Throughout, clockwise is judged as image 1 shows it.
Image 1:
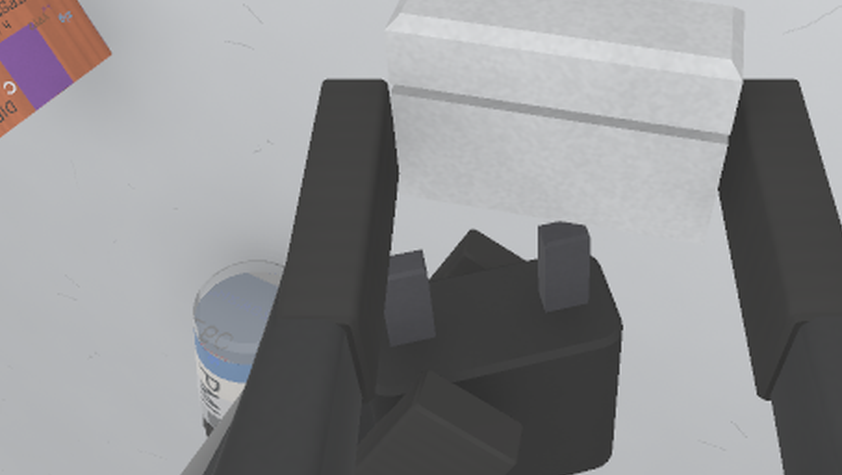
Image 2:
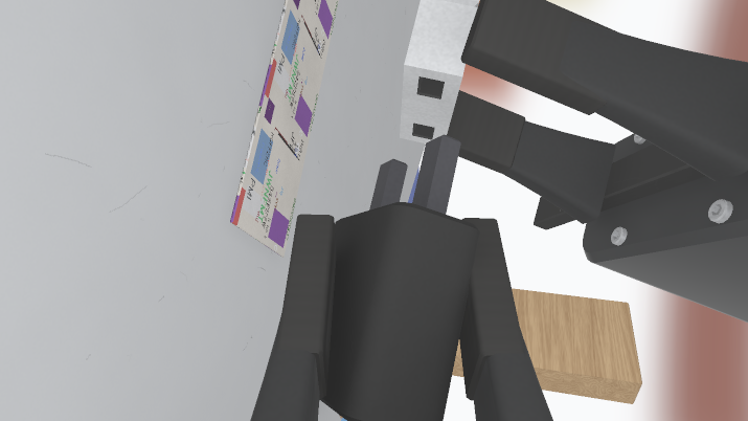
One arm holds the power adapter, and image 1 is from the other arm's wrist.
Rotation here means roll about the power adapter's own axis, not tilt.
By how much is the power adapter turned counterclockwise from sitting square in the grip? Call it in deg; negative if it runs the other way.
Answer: 22

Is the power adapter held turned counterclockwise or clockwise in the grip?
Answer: Counterclockwise
